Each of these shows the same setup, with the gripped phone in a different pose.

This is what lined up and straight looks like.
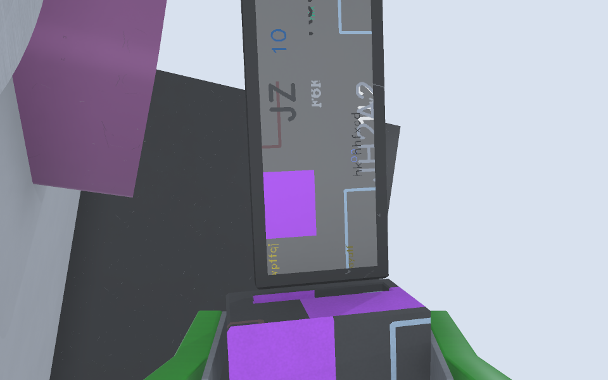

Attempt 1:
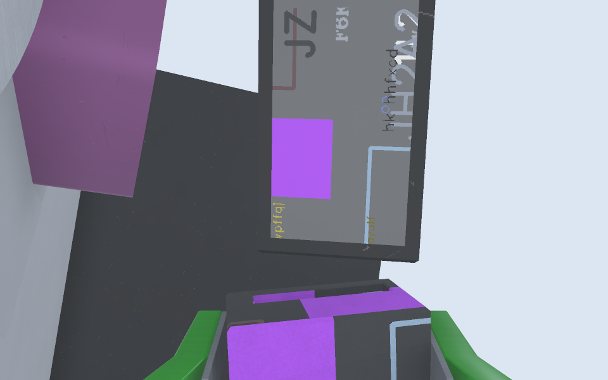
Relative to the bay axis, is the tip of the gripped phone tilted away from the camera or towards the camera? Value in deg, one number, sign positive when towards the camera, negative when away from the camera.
-3.7
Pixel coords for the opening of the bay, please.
[322, 292]
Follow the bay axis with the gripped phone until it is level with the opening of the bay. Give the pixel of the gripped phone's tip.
[338, 316]
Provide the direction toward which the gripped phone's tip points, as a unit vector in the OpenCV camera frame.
[-0.02, 0.99, 0.16]

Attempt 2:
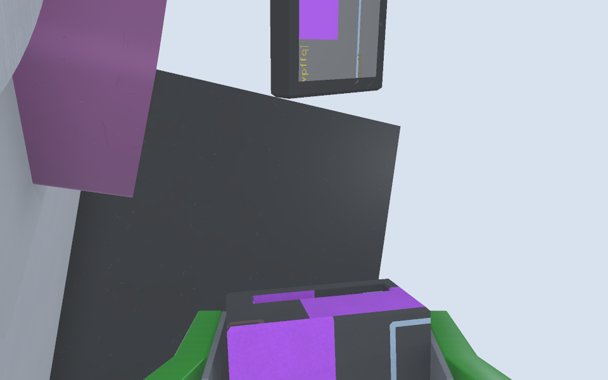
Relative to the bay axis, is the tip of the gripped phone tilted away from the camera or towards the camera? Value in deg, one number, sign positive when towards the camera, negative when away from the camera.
-12.3
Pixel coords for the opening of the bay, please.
[322, 292]
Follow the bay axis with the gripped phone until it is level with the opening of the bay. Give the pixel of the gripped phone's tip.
[337, 291]
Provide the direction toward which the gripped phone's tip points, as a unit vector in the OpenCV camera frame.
[-0.01, 0.95, 0.30]

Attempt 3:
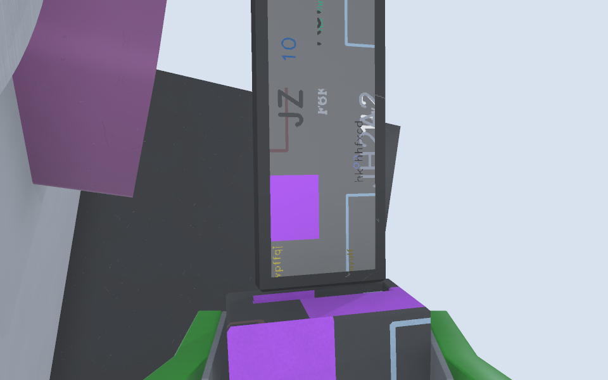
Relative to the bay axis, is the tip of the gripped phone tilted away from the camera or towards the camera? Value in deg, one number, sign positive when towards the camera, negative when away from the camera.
2.2
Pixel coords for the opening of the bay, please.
[322, 292]
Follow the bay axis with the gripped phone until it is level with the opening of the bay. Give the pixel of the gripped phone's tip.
[321, 289]
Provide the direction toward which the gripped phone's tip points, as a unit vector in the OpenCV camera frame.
[0.01, 1.00, 0.05]

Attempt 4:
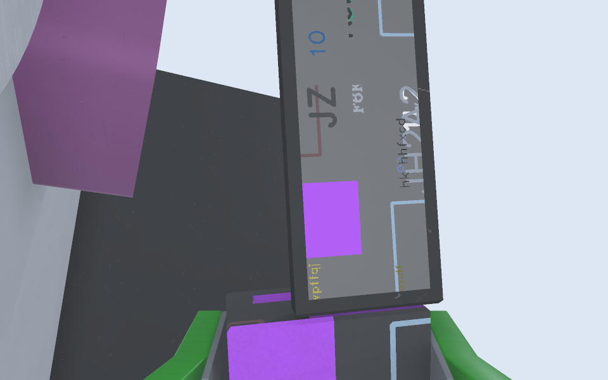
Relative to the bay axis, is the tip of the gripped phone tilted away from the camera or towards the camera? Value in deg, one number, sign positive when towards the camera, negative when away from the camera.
6.5
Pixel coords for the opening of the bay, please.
[322, 292]
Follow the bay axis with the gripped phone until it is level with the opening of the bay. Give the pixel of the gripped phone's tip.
[367, 309]
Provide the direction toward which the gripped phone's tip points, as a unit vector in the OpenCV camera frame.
[0.06, 1.00, -0.03]
